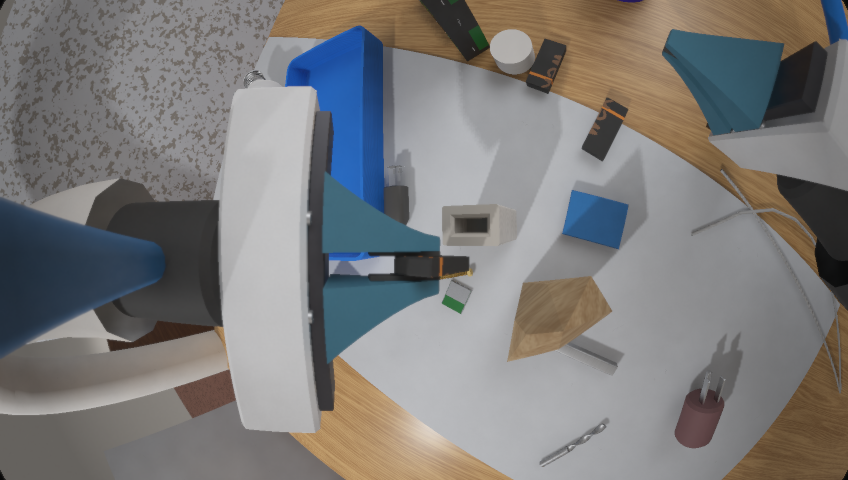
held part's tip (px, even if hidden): (454, 262)
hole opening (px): (469, 225)
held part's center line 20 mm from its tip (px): (435, 264)
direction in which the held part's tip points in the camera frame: [0.48, 0.03, 0.87]
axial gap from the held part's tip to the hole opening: 4.6 mm
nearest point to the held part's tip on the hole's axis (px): (466, 225)
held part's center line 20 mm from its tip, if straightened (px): (437, 268)
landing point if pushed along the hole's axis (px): (457, 261)
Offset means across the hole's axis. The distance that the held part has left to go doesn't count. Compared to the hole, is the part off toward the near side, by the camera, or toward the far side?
Toward the far side, 9.8 mm.
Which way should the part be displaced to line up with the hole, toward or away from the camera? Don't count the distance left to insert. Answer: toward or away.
toward
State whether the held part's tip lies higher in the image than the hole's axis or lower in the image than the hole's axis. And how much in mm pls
16.0 mm lower
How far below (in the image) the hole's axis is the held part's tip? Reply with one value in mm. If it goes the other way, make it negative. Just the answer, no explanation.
16.0
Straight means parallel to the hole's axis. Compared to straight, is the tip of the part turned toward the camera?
Yes
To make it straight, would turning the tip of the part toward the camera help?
No
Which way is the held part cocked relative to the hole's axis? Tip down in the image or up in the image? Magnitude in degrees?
5.3 degrees down
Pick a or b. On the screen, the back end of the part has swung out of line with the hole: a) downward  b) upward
b
